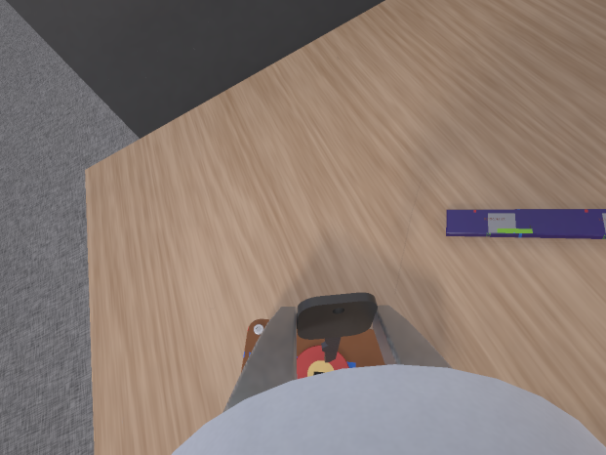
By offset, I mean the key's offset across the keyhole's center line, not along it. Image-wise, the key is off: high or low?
High

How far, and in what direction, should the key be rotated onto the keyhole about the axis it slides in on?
12 degrees clockwise

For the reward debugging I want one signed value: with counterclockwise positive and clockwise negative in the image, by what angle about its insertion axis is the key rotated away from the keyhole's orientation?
12°

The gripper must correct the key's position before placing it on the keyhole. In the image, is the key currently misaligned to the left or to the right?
To the right

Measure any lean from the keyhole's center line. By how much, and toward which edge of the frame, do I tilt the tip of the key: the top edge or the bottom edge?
10° toward the top edge

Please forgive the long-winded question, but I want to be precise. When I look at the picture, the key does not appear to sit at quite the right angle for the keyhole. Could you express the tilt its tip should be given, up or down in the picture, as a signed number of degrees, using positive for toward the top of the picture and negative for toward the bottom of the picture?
+10°

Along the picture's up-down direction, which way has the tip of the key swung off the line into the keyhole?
Downward

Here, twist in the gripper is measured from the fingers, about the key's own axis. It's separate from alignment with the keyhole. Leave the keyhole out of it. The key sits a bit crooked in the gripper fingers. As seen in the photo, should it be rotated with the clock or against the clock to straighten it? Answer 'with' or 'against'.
with

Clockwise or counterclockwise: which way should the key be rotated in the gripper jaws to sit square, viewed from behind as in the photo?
Clockwise

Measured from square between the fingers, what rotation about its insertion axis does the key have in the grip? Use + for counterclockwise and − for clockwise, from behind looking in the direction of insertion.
6°
